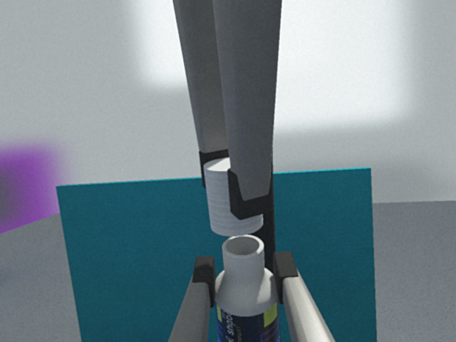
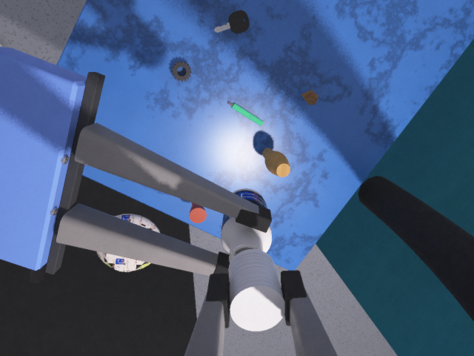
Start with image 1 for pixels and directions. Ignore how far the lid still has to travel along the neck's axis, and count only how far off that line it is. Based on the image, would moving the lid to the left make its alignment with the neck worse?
Yes
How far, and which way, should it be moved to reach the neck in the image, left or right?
2.2 mm right
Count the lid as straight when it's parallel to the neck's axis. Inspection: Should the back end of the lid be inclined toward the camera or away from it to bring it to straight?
The back end should be inclined 4° toward the camera.
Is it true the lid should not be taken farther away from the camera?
Yes
